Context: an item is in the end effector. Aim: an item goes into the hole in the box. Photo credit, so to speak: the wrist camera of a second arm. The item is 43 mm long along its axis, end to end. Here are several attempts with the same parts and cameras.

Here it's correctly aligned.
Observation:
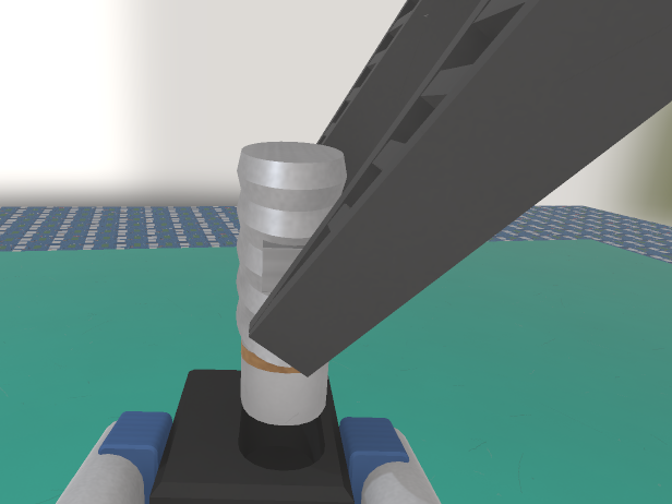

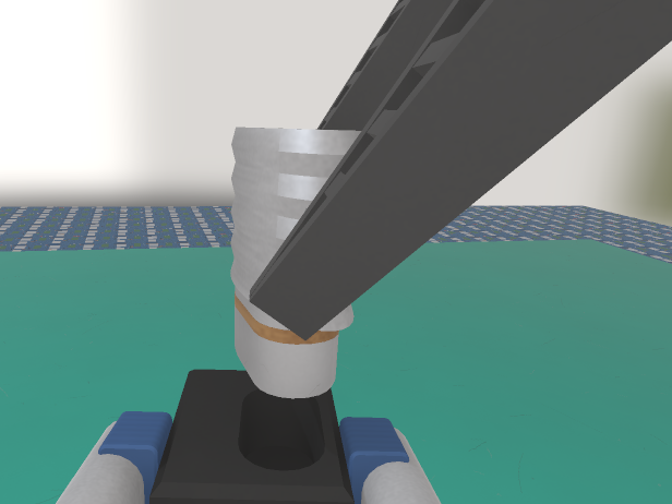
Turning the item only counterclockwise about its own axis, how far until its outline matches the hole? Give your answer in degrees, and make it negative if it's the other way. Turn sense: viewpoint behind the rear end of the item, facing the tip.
-17
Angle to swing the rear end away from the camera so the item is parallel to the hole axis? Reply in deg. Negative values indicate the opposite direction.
-2
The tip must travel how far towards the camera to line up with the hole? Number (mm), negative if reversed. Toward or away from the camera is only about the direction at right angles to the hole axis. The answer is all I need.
2
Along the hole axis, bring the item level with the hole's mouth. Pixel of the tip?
(279, 416)

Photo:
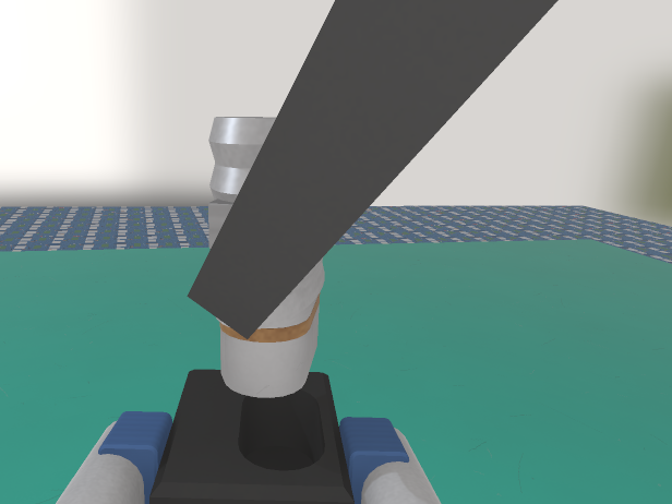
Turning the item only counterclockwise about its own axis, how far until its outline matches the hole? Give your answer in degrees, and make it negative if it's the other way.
12
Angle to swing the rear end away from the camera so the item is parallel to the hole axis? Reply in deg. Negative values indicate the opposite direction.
-1
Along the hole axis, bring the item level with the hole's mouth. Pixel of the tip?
(270, 422)

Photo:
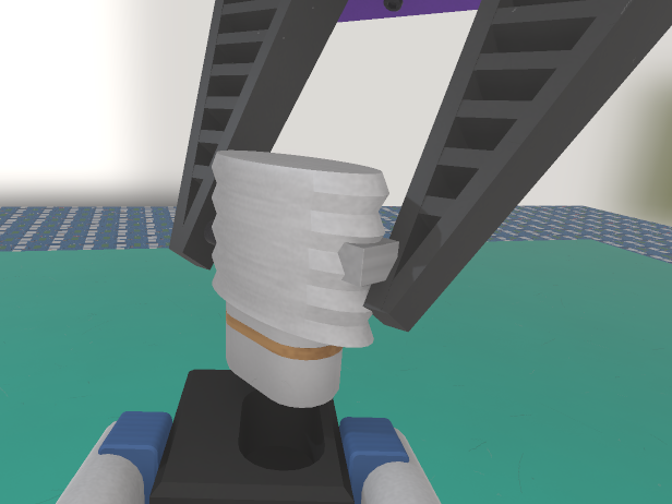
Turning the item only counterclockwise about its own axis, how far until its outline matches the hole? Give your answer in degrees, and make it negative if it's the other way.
-38
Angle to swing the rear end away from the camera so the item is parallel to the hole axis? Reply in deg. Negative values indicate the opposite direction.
0
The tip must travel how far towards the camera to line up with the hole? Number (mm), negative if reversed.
8
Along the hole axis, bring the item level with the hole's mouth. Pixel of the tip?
(278, 400)

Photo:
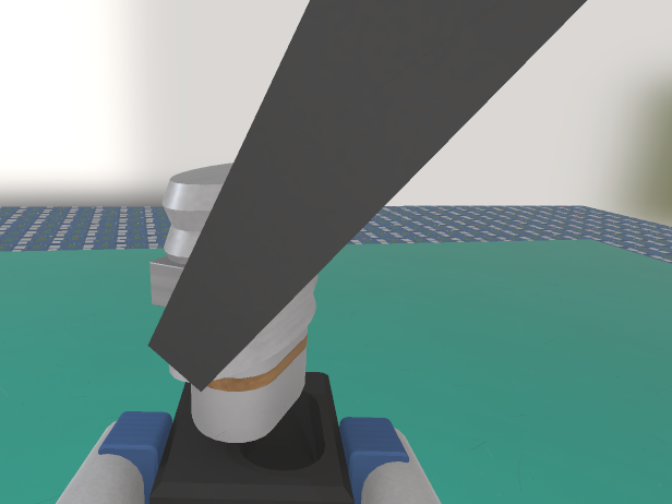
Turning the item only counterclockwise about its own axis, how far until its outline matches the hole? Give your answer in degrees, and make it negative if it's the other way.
25
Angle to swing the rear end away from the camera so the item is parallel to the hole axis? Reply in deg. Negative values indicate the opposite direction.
0
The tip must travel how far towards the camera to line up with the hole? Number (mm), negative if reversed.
-1
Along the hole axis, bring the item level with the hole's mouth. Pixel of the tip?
(251, 426)
